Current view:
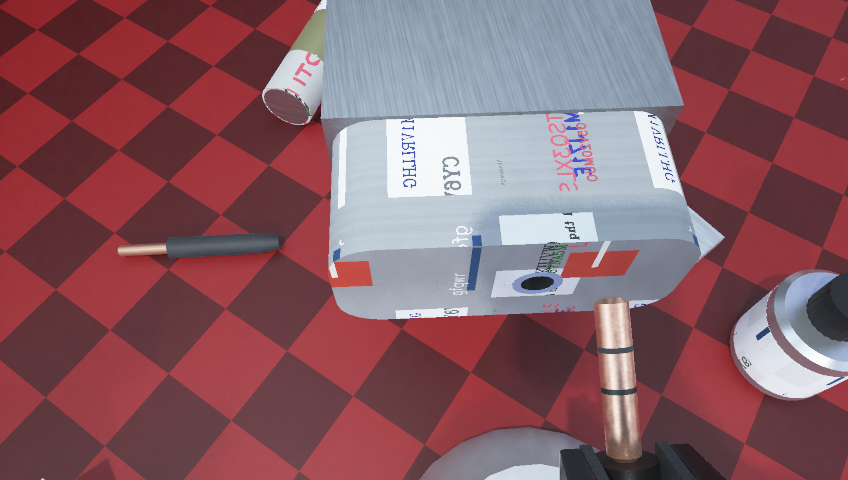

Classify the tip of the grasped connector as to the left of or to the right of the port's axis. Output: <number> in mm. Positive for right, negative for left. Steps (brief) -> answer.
Leading end at (610, 297), port at (537, 283)
Gap along the axis ≈ 9.9 mm
Pushed straight in, it lands at (600, 250)
Its miss has a component of 68.1 px right
Scale that way ≈ 5.03 px/mm
Offset = 68.1 / 5.03 = 13.5 mm
Answer: 13.5
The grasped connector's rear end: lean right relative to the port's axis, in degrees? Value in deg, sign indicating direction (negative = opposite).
-5
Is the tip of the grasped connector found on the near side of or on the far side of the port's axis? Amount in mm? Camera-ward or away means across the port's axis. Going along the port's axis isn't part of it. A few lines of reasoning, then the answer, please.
Leading end at (610, 297), port at (537, 283)
Gap along the axis ≈ 9.9 mm
Pushed straight in, it lands at (600, 250)
Its miss has a component of 22.6 px to the near side
Scale that way ≈ 2.11 px/mm
Offset = 22.6 / 2.11 = 10.7 mm
Answer: near side, 10.7 mm
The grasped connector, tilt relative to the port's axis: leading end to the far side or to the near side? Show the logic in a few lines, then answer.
If it were straight, the grasped connector would be seen about 68° from end-on
It's seen about 95° from end-on
Its rear end leans 95 - 68 = 27° to the far side, so its leading end points to the near side
Answer: near side
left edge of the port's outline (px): (520, 285)
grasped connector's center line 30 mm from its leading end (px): (624, 459)
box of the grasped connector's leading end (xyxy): [598, 295, 623, 298]
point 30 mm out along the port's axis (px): (558, 426)
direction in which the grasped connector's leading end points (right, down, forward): [-0.08, -1.00, 0.02]
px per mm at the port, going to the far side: 2.0
